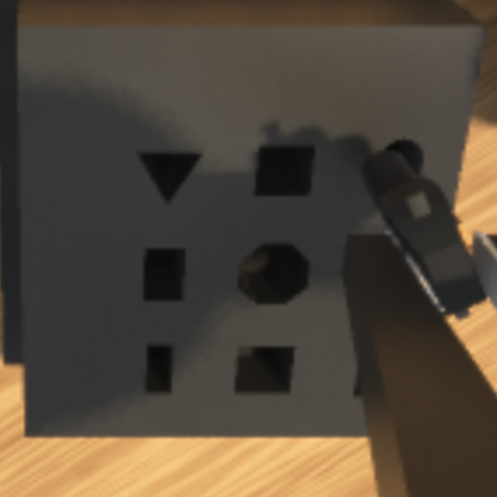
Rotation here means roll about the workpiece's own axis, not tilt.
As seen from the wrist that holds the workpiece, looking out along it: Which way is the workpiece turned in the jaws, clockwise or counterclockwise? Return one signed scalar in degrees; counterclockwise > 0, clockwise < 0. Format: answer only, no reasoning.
28
